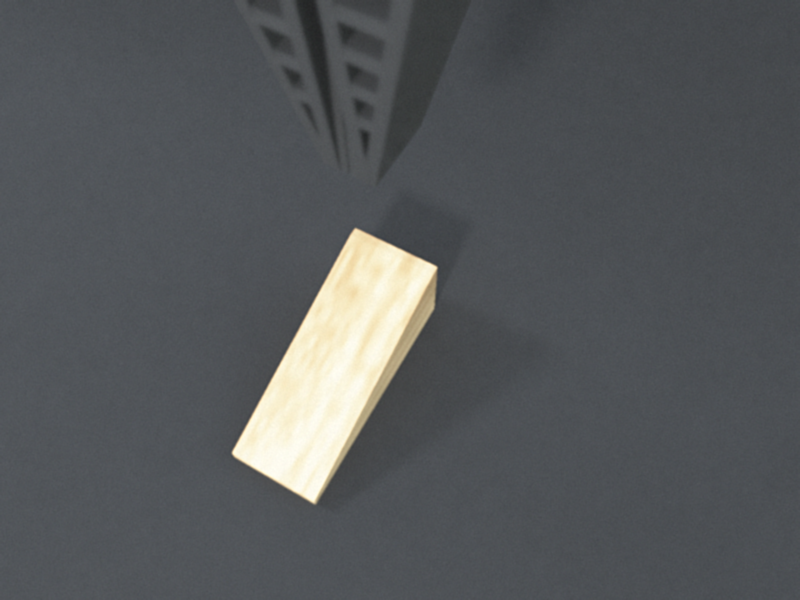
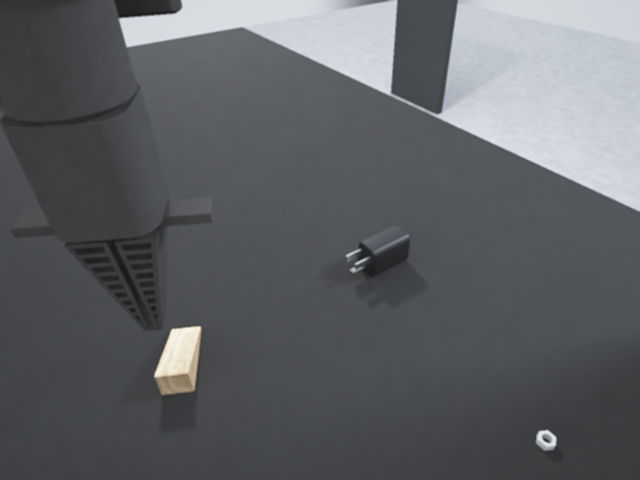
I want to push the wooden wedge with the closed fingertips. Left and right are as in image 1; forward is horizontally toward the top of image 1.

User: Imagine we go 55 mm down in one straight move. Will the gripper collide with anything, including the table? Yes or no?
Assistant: Yes
